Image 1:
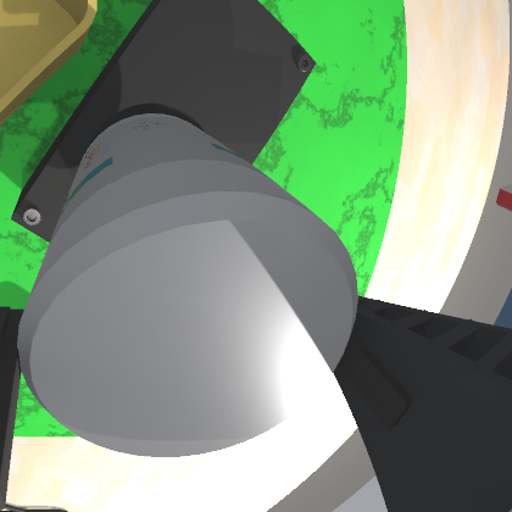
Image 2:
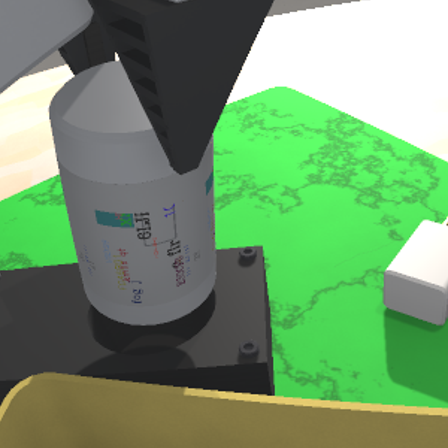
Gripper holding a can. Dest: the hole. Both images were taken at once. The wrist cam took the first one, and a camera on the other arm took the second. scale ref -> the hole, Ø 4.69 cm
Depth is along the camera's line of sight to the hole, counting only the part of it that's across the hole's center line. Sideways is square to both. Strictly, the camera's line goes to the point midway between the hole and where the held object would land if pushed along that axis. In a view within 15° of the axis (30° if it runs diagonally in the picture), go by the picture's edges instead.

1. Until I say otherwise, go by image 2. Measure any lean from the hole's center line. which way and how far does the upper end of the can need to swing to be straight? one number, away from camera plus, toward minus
+7°
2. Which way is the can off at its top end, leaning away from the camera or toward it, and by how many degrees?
Toward the camera, 7°
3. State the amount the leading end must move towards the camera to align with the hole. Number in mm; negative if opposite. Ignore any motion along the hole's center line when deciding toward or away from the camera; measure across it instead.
-3.3
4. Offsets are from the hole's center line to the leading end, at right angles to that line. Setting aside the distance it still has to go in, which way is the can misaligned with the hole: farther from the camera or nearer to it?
Nearer
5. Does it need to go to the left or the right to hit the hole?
left
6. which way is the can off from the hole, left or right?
right
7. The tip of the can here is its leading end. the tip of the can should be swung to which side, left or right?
right
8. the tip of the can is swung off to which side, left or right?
left
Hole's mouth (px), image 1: (152, 172)
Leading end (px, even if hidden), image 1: (151, 188)
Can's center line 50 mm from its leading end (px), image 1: (178, 283)
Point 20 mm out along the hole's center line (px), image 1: (169, 189)
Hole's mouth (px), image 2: (150, 306)
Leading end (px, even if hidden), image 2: (150, 278)
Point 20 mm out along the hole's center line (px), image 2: (138, 262)
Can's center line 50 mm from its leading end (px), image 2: (135, 154)
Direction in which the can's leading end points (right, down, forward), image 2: [-0.09, 0.70, 0.71]
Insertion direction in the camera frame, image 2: [0.04, 0.76, 0.65]
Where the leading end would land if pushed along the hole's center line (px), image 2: (158, 310)
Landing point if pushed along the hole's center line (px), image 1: (140, 176)
